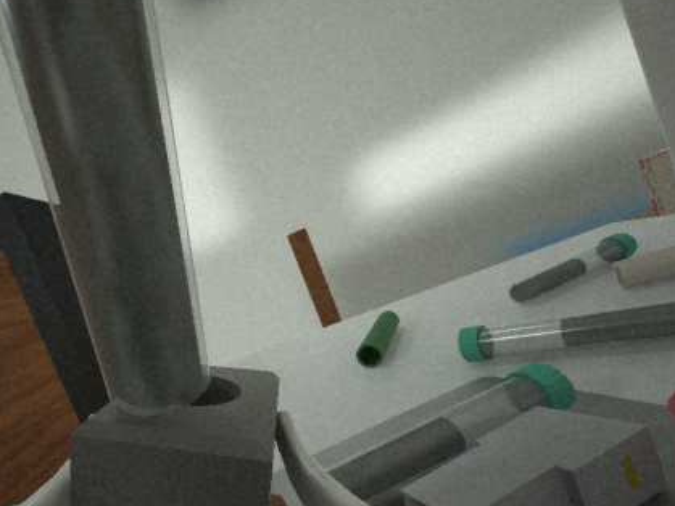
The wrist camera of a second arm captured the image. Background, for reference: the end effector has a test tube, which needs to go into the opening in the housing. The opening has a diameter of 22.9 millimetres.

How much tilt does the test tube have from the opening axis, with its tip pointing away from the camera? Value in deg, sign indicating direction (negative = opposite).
18

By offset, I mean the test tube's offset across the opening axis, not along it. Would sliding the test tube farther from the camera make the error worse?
No

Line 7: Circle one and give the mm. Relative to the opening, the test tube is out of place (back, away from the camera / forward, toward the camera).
Forward, toward the camera, 13.3 mm

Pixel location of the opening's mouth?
(192, 388)

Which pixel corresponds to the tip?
(161, 386)

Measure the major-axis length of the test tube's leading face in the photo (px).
92 px

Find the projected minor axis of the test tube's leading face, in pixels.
52 px

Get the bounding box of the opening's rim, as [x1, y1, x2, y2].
[142, 374, 241, 406]

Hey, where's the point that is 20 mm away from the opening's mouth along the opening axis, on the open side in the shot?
(195, 302)

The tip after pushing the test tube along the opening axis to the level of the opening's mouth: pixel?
(160, 409)
